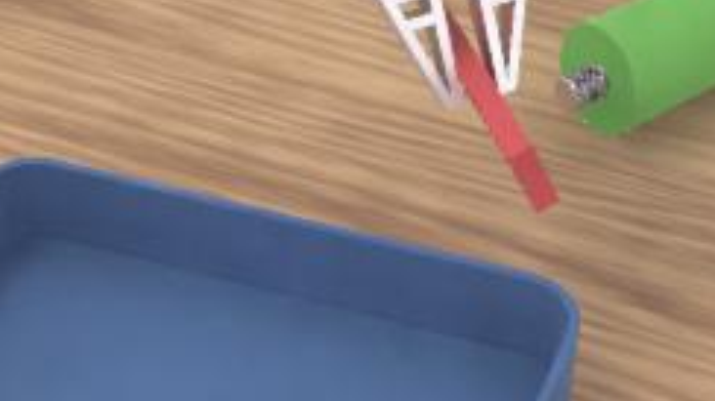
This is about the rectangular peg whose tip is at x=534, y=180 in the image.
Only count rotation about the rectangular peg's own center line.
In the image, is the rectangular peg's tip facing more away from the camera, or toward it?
Toward
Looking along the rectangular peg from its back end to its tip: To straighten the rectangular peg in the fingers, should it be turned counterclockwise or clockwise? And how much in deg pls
16° counterclockwise
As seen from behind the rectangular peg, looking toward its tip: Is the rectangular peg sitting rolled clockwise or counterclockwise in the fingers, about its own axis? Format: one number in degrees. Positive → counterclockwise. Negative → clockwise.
-16
